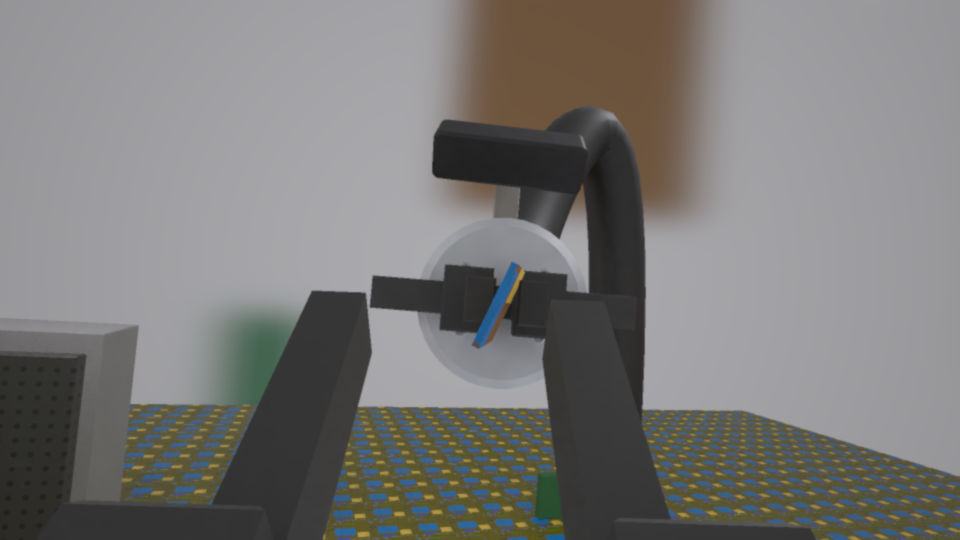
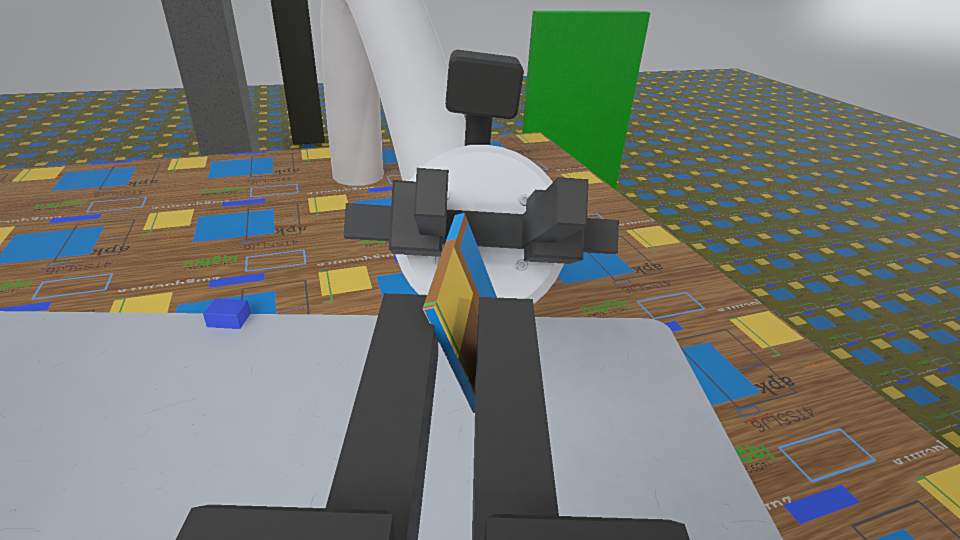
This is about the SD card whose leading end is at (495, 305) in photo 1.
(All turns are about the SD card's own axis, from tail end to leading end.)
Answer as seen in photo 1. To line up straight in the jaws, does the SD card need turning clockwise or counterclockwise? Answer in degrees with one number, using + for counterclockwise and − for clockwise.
+21.1

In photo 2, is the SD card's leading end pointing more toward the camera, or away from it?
Away

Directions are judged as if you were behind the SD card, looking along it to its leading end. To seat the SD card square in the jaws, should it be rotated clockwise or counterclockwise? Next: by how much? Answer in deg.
Clockwise, 21.1°
